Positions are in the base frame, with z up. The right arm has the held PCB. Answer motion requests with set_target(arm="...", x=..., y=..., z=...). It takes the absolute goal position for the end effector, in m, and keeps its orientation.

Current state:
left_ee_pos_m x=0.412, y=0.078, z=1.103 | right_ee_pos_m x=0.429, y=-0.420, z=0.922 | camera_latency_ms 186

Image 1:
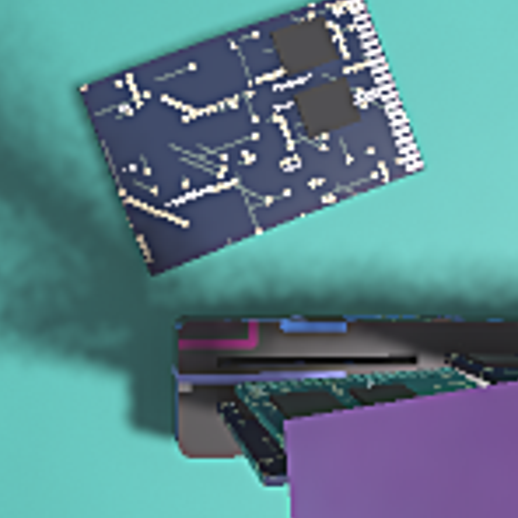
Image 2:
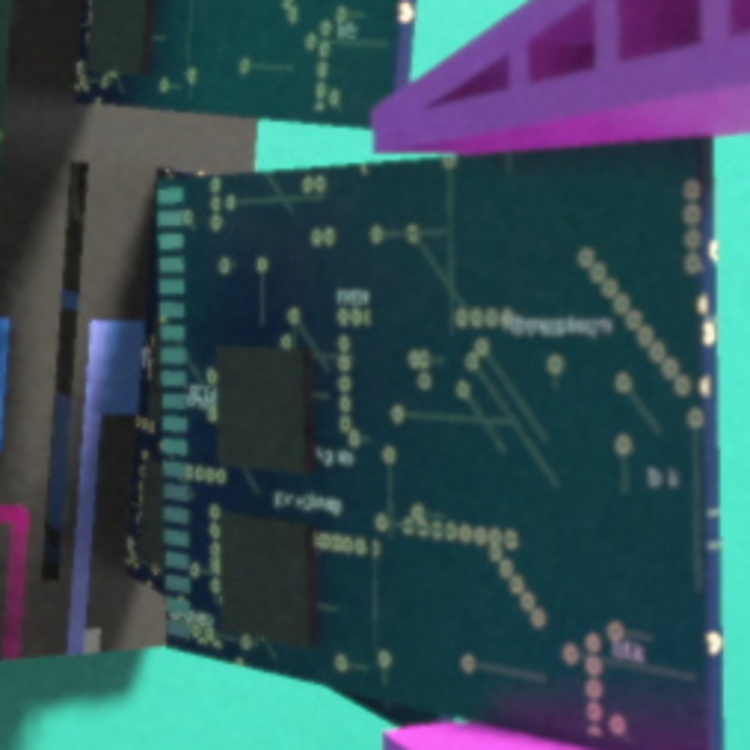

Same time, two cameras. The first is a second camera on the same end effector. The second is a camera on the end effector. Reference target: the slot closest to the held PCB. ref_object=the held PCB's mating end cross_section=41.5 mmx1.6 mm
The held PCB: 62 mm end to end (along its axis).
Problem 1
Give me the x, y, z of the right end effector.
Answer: x=0.429, y=-0.420, z=0.922
